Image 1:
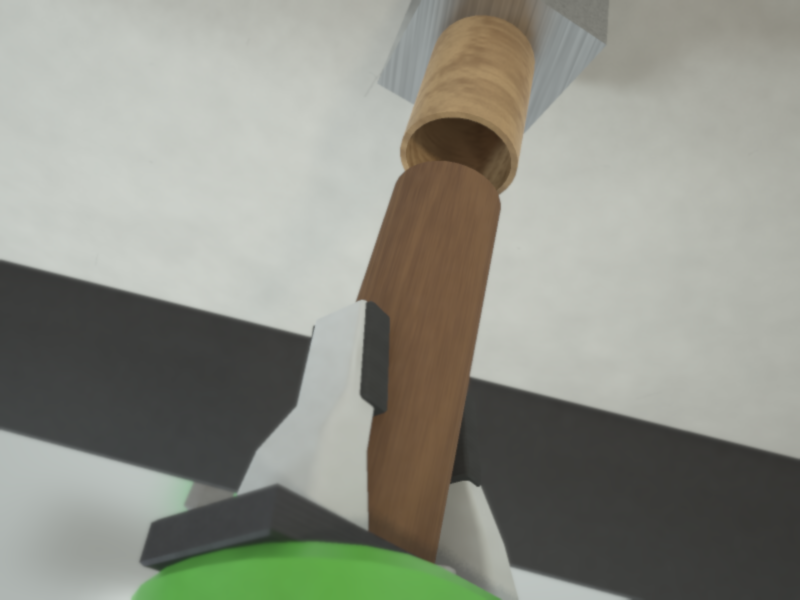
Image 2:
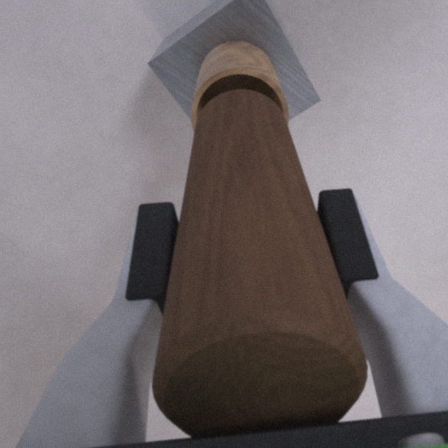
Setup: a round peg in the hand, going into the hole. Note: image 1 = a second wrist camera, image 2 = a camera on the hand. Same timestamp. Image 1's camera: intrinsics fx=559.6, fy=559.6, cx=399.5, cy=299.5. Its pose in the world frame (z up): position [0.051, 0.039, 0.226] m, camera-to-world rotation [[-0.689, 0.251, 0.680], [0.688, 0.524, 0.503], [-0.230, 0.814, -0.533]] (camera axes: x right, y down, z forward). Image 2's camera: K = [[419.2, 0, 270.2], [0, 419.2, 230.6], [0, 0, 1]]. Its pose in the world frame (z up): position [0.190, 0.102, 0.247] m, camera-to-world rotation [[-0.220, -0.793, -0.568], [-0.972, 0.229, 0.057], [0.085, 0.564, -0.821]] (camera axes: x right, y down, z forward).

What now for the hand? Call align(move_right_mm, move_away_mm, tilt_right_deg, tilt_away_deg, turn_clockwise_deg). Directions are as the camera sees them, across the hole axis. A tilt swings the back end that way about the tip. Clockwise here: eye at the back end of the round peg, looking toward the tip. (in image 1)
align(0.2, 0.0, 0, 0, 0)
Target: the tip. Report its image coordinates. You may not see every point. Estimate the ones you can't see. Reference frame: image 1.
x=447, y=198
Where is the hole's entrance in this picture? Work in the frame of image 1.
x=457, y=161
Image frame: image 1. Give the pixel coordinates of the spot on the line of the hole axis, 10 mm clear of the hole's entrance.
x=451, y=185
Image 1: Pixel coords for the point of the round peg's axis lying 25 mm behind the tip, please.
x=429, y=268
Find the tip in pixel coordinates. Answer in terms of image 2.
x=241, y=134
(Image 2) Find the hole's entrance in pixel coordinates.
x=240, y=119
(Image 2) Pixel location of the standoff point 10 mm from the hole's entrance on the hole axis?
x=241, y=129
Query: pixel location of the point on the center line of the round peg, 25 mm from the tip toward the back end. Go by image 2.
x=244, y=168
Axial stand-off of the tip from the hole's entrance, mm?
15.0 mm
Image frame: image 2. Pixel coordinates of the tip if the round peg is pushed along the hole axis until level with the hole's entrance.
x=240, y=118
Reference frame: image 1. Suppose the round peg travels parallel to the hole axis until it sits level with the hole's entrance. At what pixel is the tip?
x=456, y=161
